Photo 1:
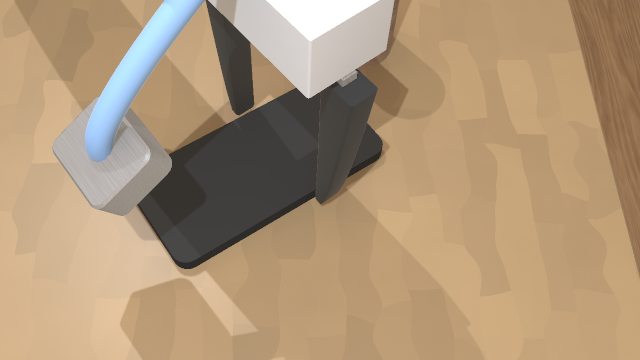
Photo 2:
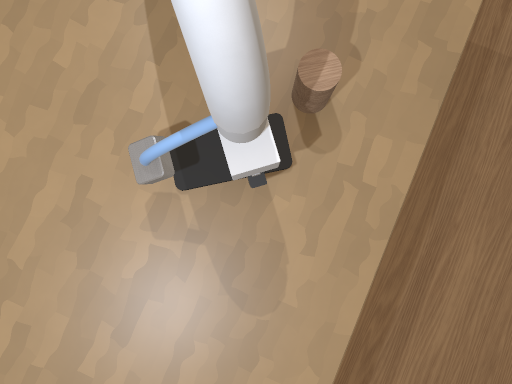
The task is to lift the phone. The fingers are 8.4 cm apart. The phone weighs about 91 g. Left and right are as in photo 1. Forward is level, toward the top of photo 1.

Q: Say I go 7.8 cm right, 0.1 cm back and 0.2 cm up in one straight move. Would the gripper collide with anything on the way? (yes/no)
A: yes
